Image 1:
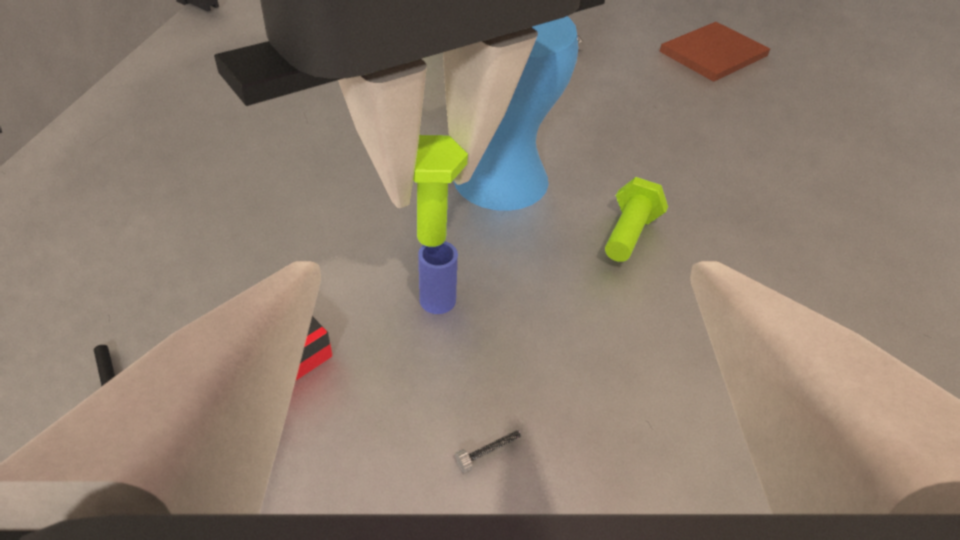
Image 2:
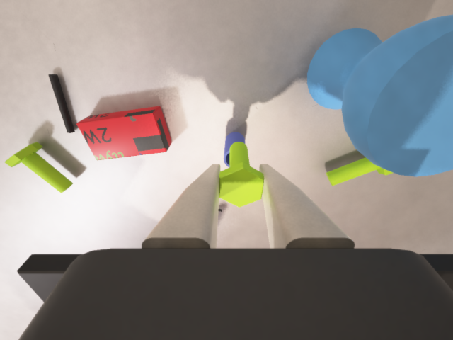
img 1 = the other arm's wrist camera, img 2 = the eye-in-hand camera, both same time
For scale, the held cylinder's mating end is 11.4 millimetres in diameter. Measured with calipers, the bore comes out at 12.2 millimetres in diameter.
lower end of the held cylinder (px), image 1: x=431, y=236
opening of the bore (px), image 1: x=438, y=254
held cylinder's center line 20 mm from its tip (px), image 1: x=432, y=197
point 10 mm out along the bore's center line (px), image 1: x=438, y=235
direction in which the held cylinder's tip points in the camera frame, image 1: [-0.07, 0.69, 0.72]
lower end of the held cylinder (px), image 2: x=238, y=149
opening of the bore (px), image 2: x=234, y=159
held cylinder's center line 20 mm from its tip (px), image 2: x=239, y=166
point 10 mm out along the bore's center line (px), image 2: x=234, y=167
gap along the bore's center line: 1.6 mm
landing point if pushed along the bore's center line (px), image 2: x=238, y=148
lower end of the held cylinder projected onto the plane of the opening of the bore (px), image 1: x=431, y=239
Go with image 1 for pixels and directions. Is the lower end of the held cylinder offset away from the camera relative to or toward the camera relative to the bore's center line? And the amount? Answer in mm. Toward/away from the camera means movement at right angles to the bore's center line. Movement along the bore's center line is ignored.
8.0 mm away
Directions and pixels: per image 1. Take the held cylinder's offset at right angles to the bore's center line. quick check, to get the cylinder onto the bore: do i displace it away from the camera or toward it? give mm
toward the camera, 8.0 mm
